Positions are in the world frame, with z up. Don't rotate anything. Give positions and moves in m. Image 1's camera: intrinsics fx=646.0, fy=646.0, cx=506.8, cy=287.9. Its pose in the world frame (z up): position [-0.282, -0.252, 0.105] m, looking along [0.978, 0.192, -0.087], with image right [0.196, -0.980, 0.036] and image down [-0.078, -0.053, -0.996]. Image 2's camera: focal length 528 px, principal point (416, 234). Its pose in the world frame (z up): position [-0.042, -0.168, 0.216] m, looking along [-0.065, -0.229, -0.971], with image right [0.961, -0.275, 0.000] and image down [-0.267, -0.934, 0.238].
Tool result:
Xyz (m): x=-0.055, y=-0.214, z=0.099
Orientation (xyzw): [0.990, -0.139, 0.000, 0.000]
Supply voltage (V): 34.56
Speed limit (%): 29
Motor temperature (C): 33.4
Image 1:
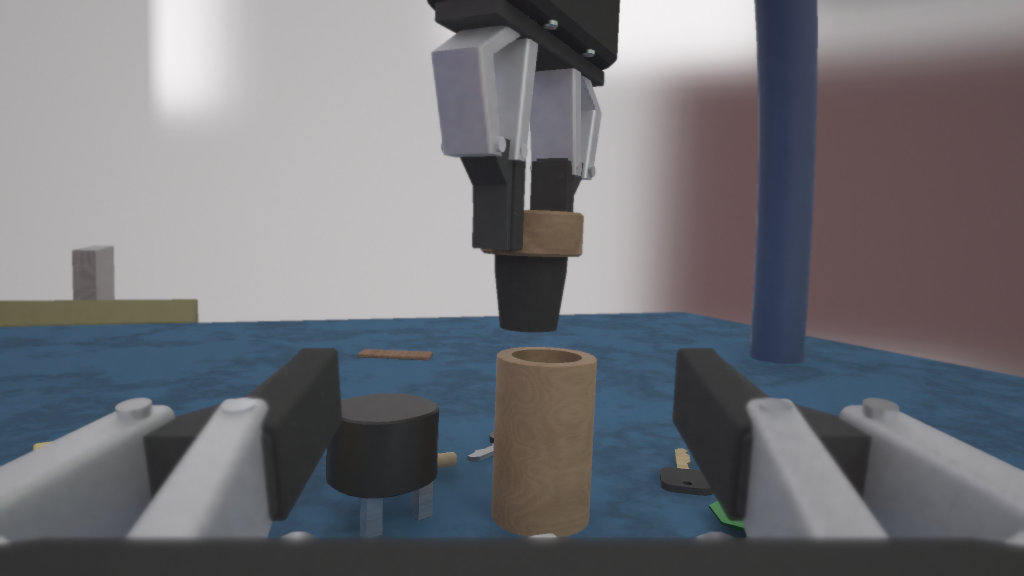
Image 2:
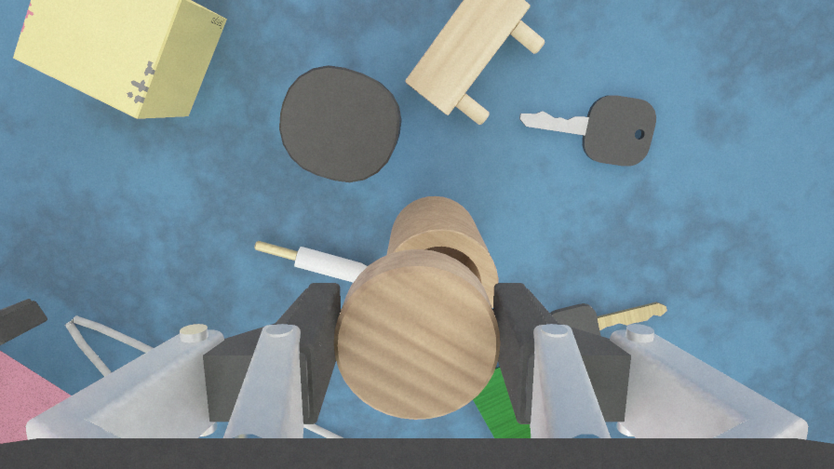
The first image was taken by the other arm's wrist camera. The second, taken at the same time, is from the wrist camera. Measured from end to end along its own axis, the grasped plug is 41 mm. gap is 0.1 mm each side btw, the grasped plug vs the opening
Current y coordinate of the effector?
-0.214 m
